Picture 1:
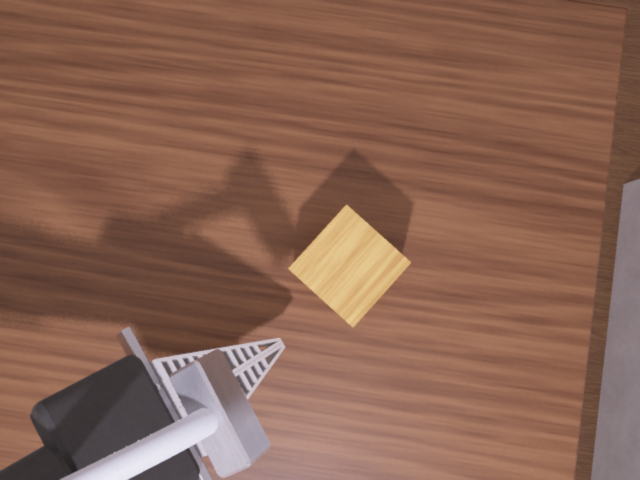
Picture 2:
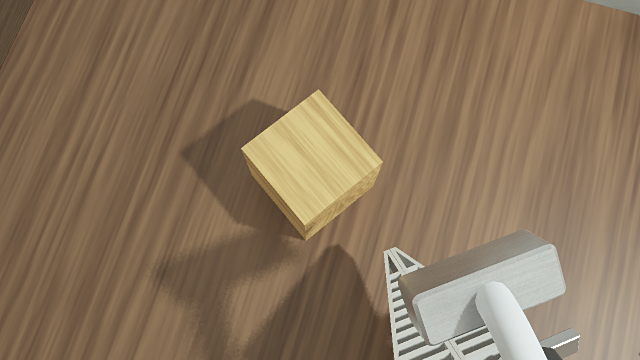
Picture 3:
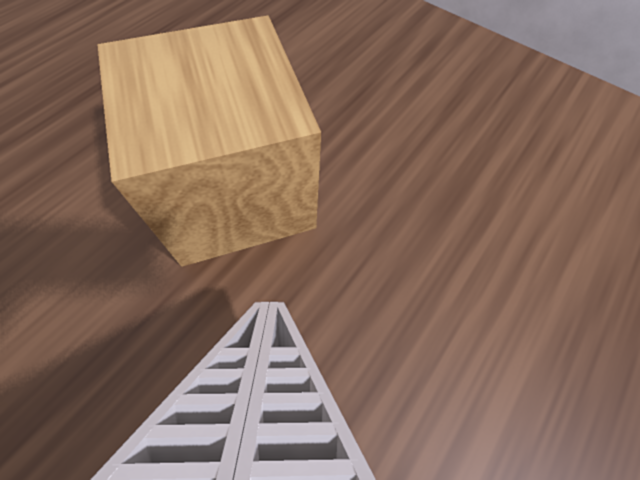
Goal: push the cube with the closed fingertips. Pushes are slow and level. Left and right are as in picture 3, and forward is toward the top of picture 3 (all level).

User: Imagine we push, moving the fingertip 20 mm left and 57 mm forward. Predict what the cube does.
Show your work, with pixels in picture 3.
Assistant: The push goes from [270, 322] to [223, 158].
In picture 3, it goes mostly up.
The center of mass is at [222, 149]. Projected to the push's height, it's at [216, 130].
The push's line passes through the center of mass.
Pushing up, through the center of mass, slides it with almost no turn.
Answer: It slides along with almost no turn.

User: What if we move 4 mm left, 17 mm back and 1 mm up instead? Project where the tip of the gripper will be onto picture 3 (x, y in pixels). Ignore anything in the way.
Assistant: [249, 387]

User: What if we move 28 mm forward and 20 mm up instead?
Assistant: [270, 198]

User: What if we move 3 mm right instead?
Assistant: [280, 322]

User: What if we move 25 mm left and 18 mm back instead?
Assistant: [166, 392]

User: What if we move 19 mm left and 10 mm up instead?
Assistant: [189, 312]
